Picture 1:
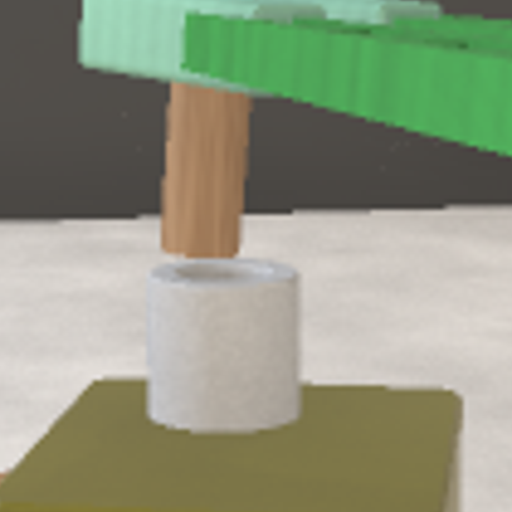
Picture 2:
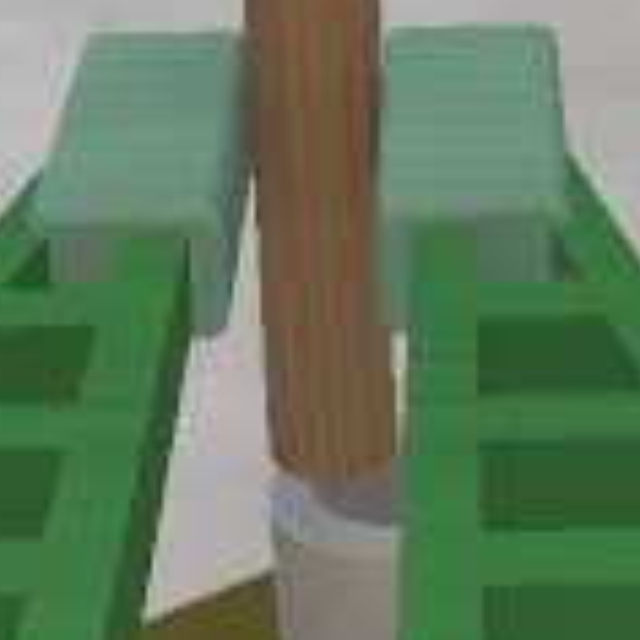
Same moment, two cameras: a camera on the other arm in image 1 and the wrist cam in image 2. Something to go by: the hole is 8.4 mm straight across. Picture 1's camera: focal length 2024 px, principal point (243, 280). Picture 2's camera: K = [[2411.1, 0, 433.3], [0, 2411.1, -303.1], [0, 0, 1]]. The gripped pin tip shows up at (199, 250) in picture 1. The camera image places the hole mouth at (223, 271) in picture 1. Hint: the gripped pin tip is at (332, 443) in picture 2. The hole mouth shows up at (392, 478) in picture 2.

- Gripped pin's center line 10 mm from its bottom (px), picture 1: (207, 146)
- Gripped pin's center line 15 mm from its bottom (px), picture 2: (322, 216)
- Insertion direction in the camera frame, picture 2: [0.07, 0.97, 0.24]
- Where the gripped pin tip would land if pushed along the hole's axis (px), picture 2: (335, 480)
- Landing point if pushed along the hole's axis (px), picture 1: (200, 276)
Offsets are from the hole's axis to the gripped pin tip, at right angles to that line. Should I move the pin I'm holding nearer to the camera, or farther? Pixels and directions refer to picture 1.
I should move it farther.
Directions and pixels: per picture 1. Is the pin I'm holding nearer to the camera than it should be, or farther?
It's nearer than it should be.
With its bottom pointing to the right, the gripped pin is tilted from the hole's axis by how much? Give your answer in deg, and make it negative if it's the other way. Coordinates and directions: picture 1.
-4
